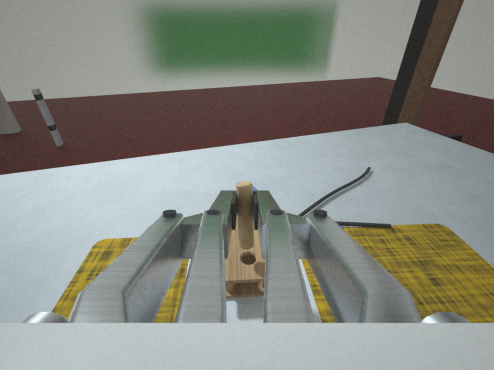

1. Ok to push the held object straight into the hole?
Not yet. Swing the held object's tail end 17° towards the camera, pivoting on its leading end. Shift the held object 1.4 mm right. Then push it straight in.
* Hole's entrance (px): (248, 257)
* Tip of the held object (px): (246, 246)
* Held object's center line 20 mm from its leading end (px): (245, 212)
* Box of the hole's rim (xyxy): [241, 252, 256, 264]
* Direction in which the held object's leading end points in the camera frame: [0.03, 0.96, 0.28]
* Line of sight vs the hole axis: 41°

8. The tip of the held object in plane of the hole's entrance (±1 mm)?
No
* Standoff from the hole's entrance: 9.5 mm
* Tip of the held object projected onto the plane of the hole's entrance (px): (246, 257)
